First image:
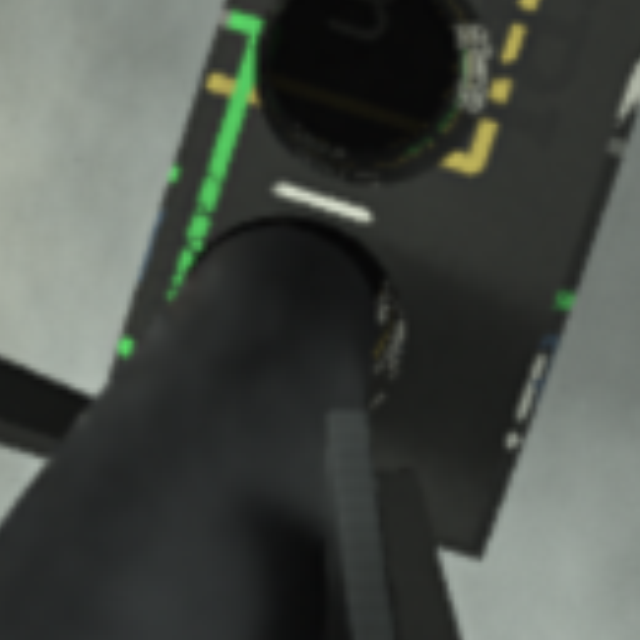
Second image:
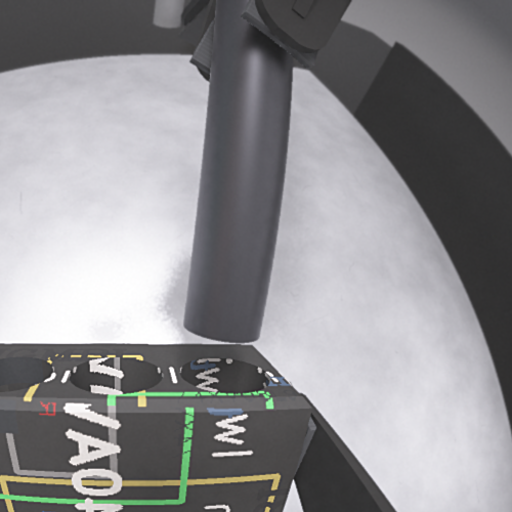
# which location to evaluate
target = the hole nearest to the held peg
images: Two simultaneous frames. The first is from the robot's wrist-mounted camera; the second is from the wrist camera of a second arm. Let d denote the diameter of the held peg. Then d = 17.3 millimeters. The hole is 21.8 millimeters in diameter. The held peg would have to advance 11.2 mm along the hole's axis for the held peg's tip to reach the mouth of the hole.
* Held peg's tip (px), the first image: (277, 325)
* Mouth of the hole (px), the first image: (286, 330)
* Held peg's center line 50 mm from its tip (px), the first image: (191, 519)
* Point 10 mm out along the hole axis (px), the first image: (283, 351)
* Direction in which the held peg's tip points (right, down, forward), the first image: [0.06, -0.20, 0.98]
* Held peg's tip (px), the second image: (221, 329)
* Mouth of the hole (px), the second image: (225, 373)
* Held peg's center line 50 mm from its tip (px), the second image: (249, 104)
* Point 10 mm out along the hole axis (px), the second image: (229, 333)
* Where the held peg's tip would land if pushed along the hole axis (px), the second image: (217, 375)
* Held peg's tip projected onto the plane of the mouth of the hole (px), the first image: (280, 304)

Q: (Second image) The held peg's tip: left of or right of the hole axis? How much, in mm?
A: Left, 1.8 mm

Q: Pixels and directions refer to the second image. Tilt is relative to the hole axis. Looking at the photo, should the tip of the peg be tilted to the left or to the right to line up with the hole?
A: To the right.

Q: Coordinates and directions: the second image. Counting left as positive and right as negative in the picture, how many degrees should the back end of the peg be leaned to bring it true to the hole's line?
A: 4°

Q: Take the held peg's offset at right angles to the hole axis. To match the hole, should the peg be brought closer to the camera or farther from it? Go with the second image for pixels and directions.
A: Farther

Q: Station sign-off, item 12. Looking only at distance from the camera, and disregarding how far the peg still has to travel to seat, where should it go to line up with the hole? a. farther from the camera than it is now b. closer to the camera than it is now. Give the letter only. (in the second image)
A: a

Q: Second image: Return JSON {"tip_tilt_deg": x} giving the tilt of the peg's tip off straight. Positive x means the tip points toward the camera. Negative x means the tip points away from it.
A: {"tip_tilt_deg": -2}

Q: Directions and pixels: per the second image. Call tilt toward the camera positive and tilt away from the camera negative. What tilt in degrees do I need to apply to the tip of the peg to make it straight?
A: +2°
